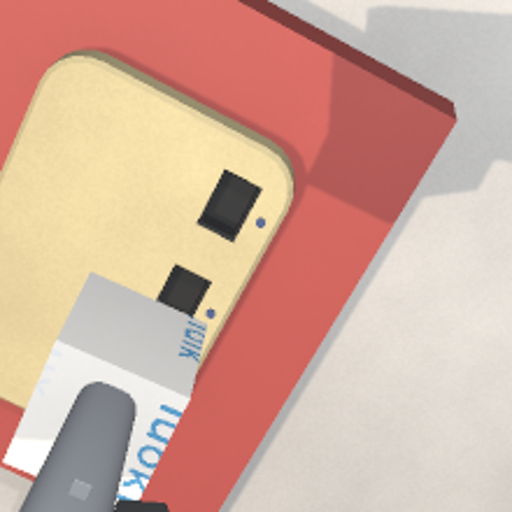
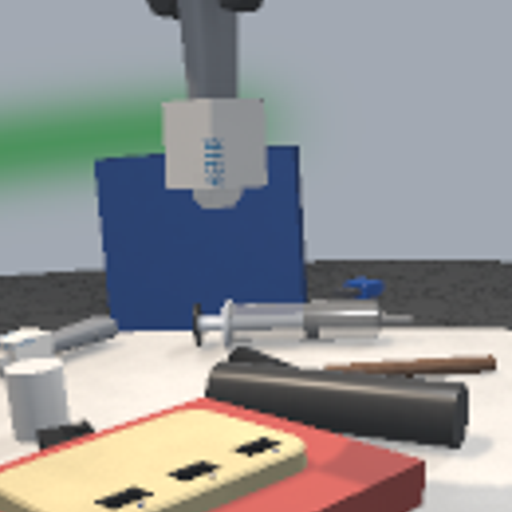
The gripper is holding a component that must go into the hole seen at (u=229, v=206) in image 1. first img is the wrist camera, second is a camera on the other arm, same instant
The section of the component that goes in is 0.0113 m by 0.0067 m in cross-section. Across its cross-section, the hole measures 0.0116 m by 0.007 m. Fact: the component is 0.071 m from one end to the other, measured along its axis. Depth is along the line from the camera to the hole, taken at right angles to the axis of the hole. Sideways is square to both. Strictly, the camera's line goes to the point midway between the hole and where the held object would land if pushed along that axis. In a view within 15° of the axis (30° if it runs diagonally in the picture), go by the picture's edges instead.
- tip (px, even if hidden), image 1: (129, 337)
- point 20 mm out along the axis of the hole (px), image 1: (217, 244)
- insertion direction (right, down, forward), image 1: [0.07, -0.45, 0.89]
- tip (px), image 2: (217, 207)
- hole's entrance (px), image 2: (257, 446)
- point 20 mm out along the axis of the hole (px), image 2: (253, 376)
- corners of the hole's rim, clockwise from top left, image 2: (232, 449), (263, 438), (281, 443), (250, 455)
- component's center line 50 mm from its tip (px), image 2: (209, 17)
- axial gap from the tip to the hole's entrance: 65 mm
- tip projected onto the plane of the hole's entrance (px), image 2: (234, 441)
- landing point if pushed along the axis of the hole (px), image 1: (189, 190)
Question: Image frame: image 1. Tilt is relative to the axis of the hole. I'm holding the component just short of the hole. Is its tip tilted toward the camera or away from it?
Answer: Away from the camera.
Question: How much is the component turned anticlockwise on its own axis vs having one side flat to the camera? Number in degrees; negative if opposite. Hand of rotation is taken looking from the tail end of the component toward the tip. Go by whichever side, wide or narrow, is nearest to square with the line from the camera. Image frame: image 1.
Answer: -4
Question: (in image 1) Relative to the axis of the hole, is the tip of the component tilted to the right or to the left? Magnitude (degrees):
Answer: left, 1 degree
